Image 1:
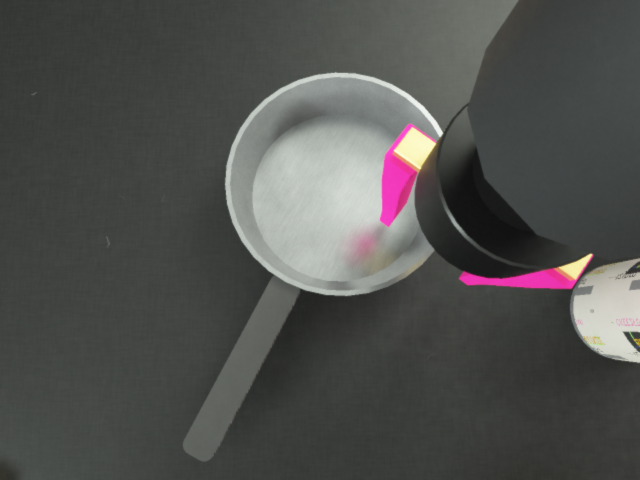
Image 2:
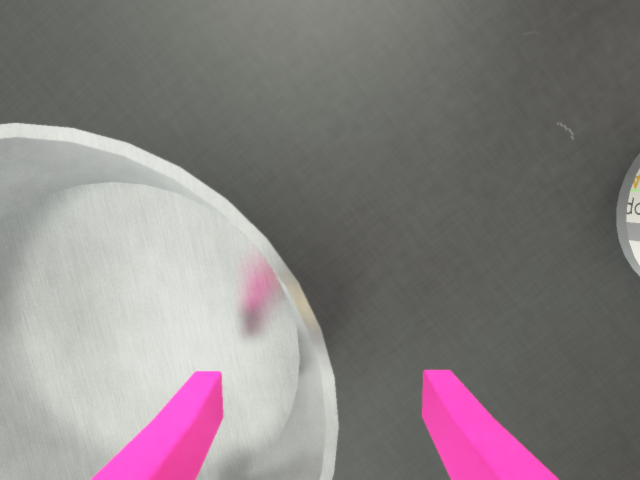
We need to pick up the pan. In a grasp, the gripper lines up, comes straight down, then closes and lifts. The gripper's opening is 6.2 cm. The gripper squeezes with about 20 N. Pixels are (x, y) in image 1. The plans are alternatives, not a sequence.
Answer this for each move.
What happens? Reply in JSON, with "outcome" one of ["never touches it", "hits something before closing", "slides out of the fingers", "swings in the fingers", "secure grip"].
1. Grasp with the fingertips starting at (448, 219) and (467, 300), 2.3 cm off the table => {"outcome": "hits something before closing"}
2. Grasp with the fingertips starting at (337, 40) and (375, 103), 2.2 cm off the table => {"outcome": "hits something before closing"}
